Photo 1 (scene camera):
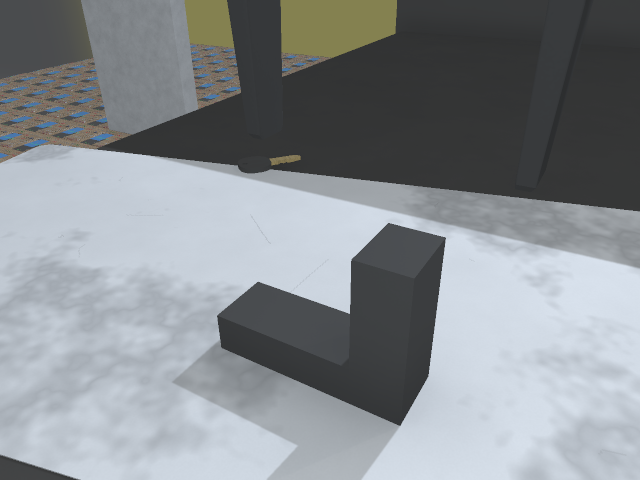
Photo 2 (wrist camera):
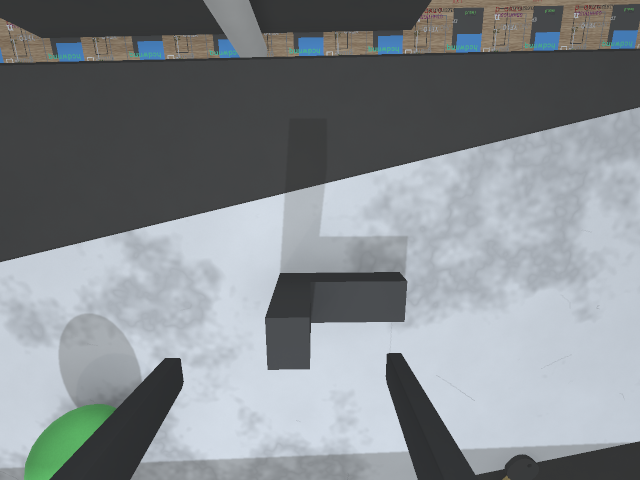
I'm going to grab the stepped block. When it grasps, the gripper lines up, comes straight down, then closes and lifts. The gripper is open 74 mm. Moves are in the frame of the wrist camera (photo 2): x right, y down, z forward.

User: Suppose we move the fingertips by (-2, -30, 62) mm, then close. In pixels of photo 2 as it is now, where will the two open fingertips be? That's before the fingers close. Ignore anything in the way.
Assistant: (229, 270) and (358, 268)

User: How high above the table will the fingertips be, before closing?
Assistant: 34 mm

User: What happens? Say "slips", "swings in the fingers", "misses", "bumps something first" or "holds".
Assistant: misses
